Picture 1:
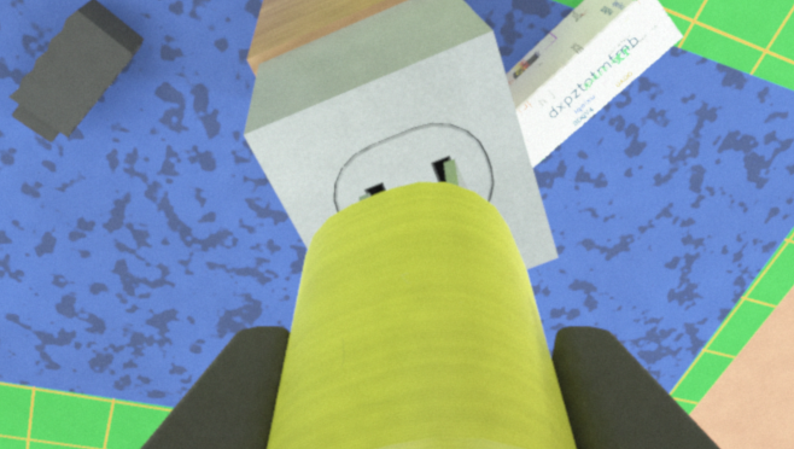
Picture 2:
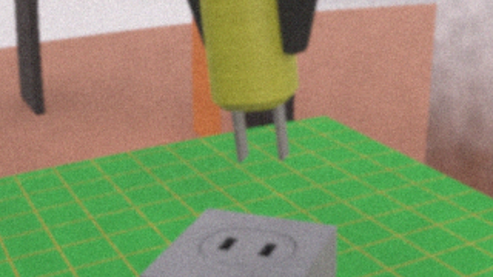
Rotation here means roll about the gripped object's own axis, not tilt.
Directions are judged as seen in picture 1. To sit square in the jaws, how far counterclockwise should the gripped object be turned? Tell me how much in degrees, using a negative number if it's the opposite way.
-24.4
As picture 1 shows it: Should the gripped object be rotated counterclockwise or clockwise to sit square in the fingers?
clockwise
